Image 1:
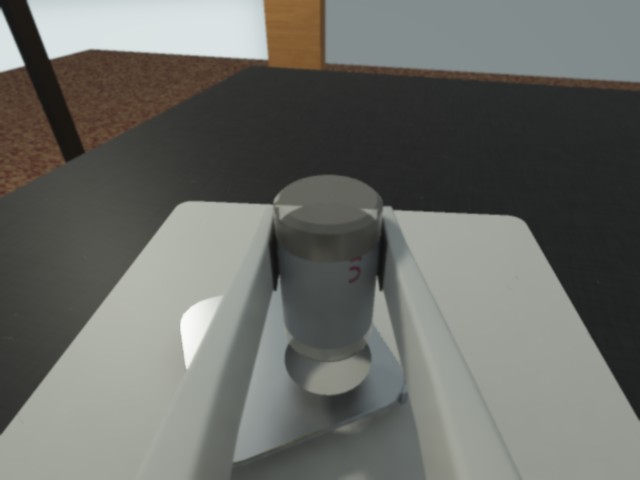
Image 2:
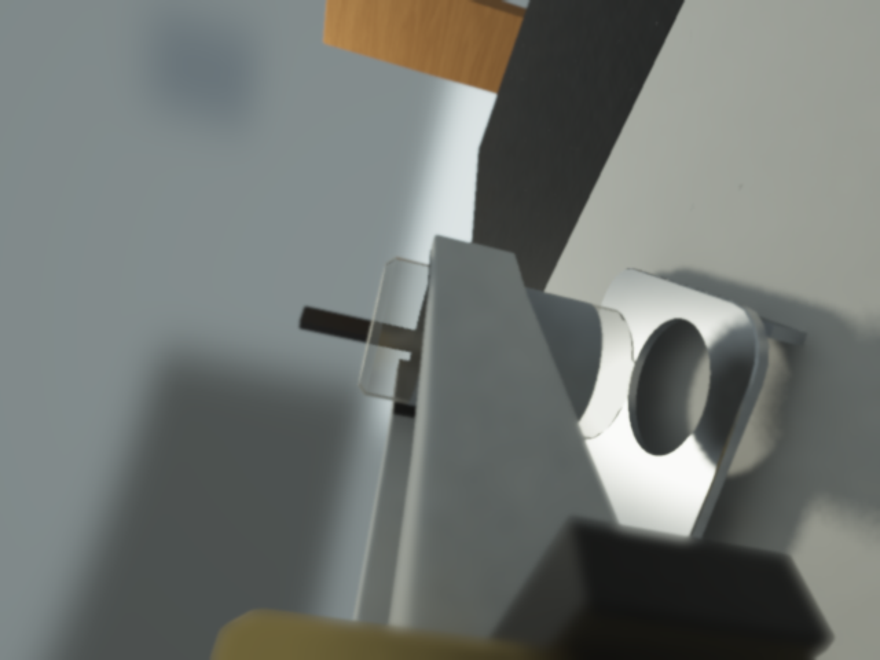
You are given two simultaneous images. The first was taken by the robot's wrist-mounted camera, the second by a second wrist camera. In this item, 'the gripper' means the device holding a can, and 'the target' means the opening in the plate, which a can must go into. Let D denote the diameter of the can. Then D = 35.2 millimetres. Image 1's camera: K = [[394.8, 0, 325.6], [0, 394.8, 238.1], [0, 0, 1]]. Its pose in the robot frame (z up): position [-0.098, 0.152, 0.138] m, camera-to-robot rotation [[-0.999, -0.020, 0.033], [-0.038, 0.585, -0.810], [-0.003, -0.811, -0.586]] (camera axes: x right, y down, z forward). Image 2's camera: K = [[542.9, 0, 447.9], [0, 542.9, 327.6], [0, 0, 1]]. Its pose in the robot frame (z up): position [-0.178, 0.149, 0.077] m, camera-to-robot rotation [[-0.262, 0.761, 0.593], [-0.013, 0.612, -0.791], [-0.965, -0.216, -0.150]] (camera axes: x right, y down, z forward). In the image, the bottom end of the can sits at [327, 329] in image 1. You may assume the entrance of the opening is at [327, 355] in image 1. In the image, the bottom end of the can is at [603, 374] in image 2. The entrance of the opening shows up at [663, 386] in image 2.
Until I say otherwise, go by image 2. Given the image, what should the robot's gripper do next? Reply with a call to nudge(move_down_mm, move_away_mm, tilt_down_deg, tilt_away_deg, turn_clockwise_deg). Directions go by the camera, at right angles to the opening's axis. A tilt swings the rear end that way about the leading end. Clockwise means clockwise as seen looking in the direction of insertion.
nudge(-0.5, 0.7, 0, 0, 0)
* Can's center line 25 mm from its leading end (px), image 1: [328, 284]
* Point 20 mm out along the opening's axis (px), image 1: [327, 324]
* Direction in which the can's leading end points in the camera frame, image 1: [0.00, 0.81, 0.59]
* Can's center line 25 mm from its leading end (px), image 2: [514, 355]
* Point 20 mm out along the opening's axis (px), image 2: [595, 371]
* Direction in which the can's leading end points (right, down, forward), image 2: [0.96, 0.22, 0.15]
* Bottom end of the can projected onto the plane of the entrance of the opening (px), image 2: [664, 388]
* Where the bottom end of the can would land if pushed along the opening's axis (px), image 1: [327, 357]
